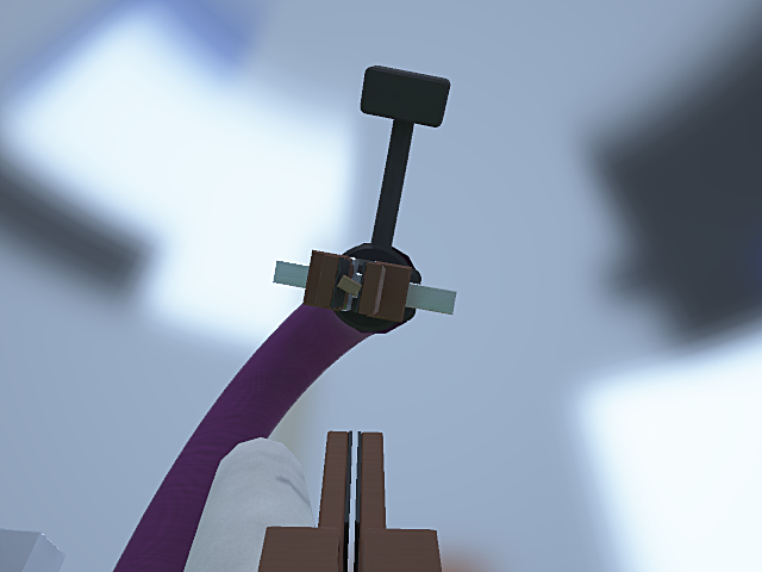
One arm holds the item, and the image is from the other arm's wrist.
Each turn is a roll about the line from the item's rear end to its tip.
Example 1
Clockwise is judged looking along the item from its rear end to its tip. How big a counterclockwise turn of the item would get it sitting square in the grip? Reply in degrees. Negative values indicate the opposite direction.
-20

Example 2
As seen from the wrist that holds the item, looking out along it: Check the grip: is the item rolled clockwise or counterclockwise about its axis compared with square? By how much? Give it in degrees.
20° counterclockwise
